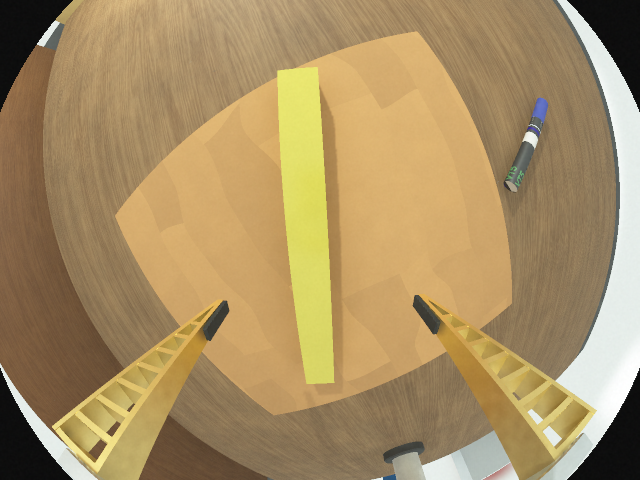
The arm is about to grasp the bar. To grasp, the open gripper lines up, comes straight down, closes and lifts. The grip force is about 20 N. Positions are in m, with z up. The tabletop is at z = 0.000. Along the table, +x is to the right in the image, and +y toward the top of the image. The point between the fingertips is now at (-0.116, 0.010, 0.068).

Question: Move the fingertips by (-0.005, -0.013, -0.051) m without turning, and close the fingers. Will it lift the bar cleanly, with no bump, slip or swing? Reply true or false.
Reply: true

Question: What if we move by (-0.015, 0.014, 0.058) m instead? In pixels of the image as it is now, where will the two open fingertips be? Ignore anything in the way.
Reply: (117, 352) and (454, 370)

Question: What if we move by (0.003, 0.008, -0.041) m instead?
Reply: (254, 262) and (394, 258)

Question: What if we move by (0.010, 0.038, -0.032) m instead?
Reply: (257, 217) and (413, 214)

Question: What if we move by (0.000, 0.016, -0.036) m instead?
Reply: (246, 252) and (393, 248)
